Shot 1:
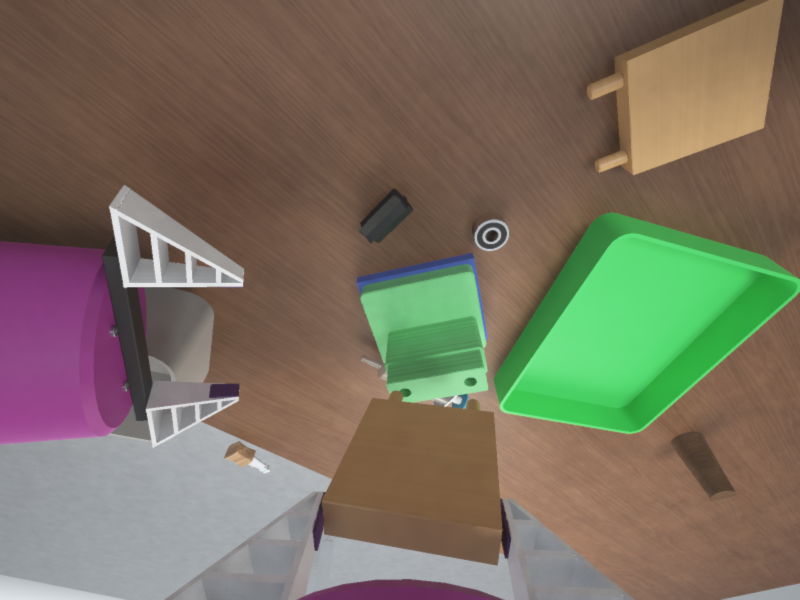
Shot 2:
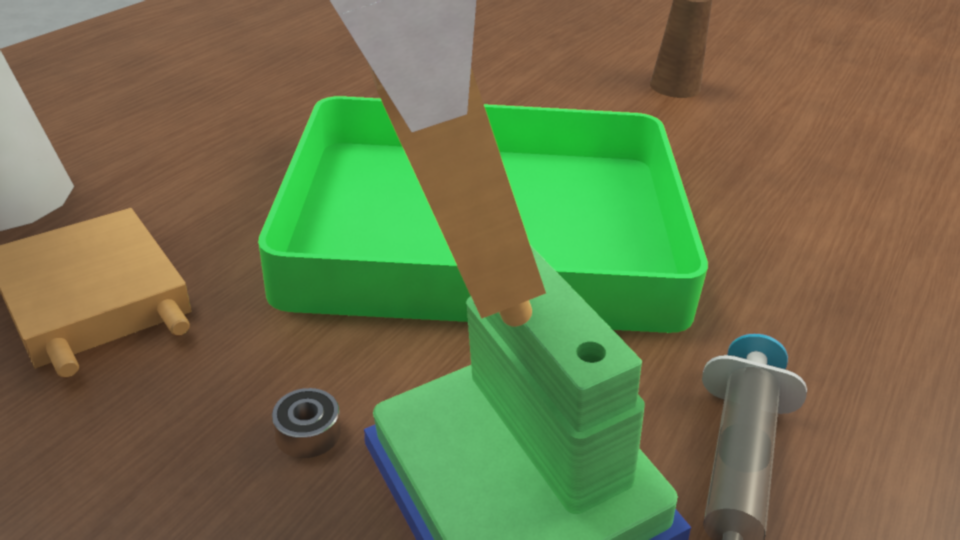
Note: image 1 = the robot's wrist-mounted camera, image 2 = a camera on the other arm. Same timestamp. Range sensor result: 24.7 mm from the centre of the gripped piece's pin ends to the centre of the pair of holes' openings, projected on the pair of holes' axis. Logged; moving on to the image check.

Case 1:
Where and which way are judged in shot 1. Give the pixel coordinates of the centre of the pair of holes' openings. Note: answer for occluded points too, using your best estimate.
(437, 387)

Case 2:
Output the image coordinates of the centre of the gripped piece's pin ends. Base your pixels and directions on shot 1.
(434, 400)

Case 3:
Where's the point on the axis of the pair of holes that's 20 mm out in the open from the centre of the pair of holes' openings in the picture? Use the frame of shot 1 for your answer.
(439, 414)

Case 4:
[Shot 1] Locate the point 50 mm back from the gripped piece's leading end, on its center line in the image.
(420, 469)

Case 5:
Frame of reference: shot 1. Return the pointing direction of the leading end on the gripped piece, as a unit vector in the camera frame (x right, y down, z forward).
[0.17, -0.29, 0.94]

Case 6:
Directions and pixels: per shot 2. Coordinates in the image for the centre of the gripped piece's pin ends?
(493, 252)

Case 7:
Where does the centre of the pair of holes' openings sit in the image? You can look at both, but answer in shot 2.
(549, 306)

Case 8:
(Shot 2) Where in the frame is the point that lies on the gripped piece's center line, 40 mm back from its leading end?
(446, 135)

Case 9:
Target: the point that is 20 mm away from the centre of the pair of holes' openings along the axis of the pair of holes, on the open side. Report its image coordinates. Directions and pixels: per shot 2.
(550, 247)

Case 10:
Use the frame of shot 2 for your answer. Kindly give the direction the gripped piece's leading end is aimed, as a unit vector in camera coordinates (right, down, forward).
[0.25, 0.59, 0.77]

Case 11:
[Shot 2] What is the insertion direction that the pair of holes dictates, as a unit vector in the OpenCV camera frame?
[0.04, 0.77, 0.64]

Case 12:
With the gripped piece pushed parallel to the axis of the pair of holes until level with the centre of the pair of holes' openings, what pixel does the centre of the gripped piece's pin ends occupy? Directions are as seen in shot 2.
(496, 326)

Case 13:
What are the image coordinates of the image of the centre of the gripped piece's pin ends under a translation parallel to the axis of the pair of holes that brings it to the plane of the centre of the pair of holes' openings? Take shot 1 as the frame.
(432, 367)

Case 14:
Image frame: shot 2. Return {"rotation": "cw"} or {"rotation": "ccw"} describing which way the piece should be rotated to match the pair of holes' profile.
{"rotation": "ccw"}

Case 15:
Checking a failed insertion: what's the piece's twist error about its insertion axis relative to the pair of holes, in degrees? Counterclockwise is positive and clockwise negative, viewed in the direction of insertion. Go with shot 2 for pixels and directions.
-13.7°

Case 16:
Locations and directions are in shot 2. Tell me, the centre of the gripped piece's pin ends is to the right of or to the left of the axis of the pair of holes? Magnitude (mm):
Left, 14.3 mm

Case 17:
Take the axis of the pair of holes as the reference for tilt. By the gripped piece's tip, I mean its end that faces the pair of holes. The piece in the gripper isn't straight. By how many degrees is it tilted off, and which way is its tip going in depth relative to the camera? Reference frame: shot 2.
13.1°, tip away from the camera

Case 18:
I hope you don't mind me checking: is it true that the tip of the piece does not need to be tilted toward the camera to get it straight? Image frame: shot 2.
No

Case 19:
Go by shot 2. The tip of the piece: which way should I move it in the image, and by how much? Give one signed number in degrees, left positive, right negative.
11.6°

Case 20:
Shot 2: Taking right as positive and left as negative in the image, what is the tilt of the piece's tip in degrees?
11.6°

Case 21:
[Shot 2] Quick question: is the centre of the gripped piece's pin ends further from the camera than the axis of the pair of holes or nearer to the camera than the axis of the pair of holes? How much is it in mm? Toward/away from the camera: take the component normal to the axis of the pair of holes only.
Nearer, 7.6 mm

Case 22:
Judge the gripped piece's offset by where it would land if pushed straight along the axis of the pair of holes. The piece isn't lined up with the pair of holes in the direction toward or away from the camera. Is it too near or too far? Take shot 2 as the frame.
Too near

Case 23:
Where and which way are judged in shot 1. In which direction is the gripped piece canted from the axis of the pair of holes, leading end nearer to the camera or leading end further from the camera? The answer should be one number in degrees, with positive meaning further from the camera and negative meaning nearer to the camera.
15.6
